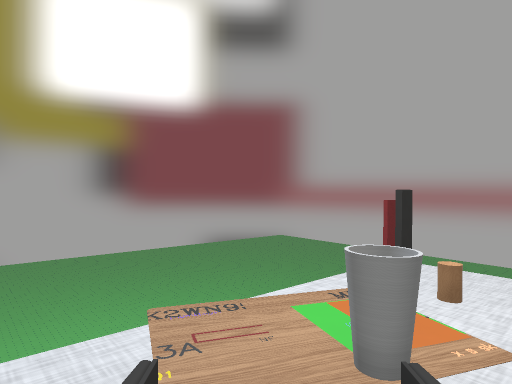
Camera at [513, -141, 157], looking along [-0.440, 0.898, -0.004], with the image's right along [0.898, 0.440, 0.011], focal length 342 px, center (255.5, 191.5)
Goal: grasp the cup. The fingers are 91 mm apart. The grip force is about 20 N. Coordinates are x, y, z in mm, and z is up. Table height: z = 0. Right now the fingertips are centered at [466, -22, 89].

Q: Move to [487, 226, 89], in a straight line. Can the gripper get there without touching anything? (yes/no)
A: no

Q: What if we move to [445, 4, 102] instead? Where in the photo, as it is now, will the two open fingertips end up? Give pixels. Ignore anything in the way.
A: [162, 307] and [356, 309]

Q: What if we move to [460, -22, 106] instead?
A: [148, 323] and [385, 325]

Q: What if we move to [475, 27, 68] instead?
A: [242, 371] and [427, 373]
